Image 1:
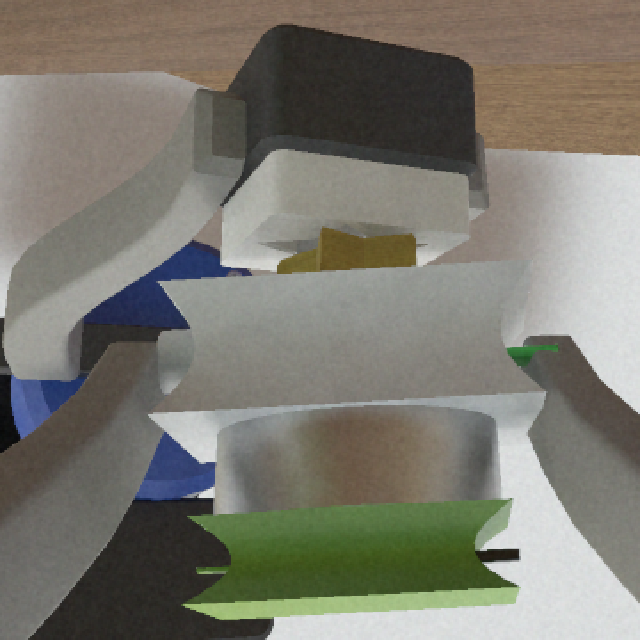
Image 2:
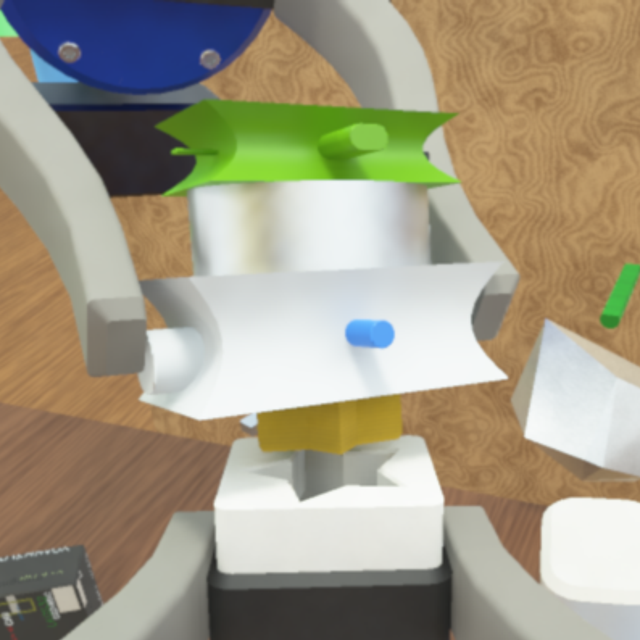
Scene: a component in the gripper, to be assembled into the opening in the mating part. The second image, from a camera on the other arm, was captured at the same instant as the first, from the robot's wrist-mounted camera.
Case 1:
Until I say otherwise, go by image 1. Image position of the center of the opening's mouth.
[341, 251]
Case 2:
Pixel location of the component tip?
[354, 255]
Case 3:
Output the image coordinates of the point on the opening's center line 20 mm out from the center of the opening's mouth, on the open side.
[342, 387]
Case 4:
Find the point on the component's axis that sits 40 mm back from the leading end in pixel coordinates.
[359, 548]
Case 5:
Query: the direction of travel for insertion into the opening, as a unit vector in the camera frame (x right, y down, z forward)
[-0.03, -0.95, 0.31]
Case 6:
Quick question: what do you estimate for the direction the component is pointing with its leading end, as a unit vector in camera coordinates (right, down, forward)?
[-0.05, -0.89, 0.45]
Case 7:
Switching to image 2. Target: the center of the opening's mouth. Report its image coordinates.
[329, 468]
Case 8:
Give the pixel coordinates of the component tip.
[328, 441]
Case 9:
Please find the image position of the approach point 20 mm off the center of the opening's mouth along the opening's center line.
[328, 331]
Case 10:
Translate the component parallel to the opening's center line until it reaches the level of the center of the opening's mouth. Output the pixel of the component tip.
[328, 455]
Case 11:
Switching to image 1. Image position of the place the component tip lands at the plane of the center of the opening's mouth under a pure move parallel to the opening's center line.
[354, 241]
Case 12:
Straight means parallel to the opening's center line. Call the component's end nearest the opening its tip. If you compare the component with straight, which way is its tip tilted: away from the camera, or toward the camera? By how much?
Away from the camera, 9 degrees
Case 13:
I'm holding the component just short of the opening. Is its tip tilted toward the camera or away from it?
Away from the camera.
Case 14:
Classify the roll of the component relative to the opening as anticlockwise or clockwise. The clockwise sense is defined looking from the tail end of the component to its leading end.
Anticlockwise
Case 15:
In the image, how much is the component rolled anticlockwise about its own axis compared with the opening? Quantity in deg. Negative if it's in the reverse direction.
28
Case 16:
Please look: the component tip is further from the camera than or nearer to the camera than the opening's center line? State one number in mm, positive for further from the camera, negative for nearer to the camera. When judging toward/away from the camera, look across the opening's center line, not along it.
-5.2
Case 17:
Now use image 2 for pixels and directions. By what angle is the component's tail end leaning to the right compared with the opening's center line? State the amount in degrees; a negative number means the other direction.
-3
